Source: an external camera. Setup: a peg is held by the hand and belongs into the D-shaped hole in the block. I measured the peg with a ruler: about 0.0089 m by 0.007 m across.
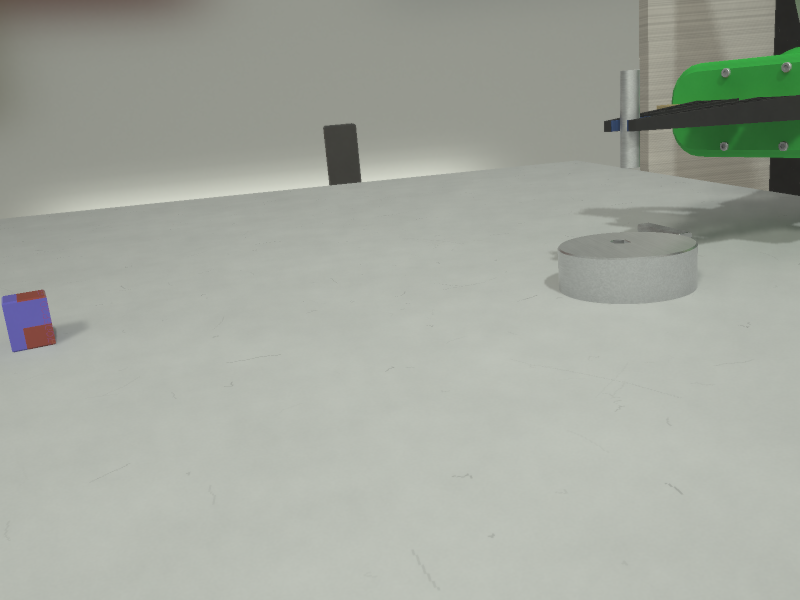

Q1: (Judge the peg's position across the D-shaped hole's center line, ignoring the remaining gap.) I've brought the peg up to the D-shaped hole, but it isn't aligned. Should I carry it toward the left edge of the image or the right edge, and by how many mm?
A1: The left edge, 4.4 mm

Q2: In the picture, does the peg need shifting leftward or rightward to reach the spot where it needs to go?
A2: It needs shifting leftward.

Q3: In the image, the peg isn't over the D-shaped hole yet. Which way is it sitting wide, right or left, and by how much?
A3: Right, 4.4 mm
